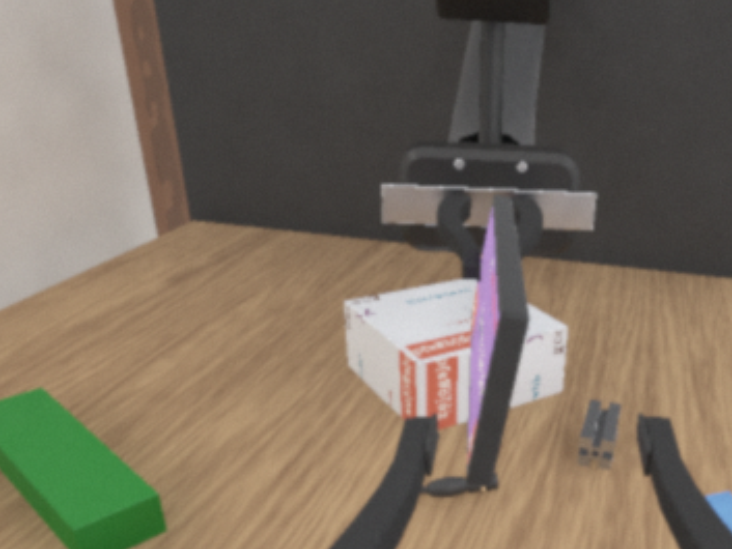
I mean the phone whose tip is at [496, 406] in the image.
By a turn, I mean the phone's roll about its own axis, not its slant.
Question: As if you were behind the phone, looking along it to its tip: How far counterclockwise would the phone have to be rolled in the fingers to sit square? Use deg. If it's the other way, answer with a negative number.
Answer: -9
